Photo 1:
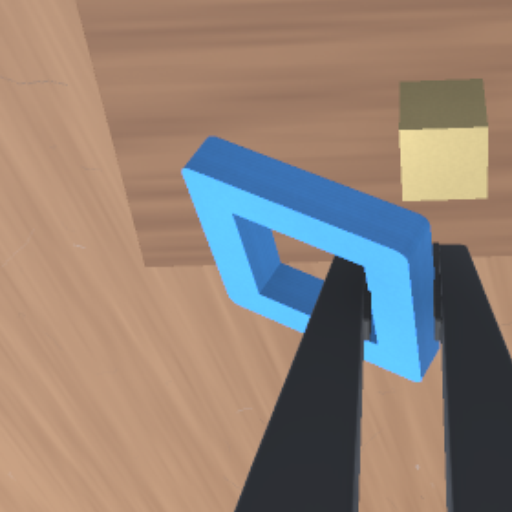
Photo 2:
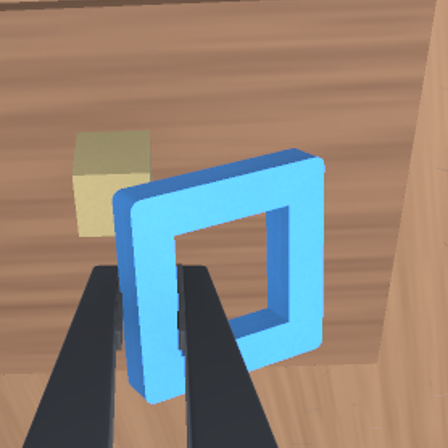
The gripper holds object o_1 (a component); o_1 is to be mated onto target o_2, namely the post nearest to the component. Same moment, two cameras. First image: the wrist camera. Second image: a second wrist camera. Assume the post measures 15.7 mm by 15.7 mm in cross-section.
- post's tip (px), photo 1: (444, 165)
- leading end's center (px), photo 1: (330, 247)
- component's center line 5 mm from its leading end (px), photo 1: (314, 270)
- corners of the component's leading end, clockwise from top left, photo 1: (205, 131), (430, 216), (441, 351), (252, 271)
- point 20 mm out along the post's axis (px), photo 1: (447, 234)
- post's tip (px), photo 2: (113, 205)
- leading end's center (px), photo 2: (213, 267)
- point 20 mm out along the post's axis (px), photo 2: (110, 267)
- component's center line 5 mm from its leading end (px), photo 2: (228, 276)
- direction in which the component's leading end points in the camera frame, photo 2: [-0.46, -0.35, 0.82]
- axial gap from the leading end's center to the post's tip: 21.7 mm
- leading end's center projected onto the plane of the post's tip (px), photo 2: (208, 200)
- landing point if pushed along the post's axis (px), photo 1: (336, 171)
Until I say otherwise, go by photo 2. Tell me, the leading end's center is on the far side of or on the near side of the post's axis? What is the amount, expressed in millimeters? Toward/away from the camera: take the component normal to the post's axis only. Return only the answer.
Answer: 0.9 mm to the near side
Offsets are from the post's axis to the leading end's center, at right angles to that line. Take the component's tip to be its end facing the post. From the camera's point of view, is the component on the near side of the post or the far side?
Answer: The near side.
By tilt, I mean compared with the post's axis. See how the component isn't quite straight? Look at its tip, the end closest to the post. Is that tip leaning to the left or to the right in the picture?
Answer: Left
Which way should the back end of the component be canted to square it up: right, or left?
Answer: It should be canted left.
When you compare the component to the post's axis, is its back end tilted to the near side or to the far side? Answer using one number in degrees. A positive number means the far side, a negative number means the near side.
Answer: -17
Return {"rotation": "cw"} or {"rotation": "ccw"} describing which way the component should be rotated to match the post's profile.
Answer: {"rotation": "ccw"}
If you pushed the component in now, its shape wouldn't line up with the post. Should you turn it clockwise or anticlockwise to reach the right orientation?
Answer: Turn it anticlockwise.
